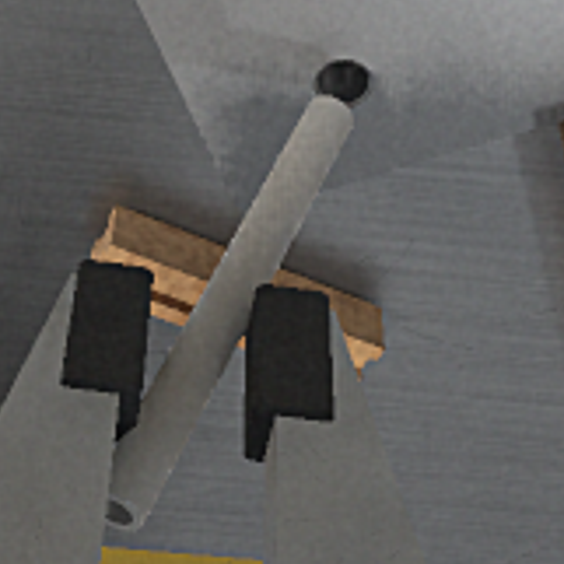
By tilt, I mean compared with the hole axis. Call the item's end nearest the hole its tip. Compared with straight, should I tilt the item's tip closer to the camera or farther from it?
Farther from the camera.
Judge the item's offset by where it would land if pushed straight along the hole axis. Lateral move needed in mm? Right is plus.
1.9 mm
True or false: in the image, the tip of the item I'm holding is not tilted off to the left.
True
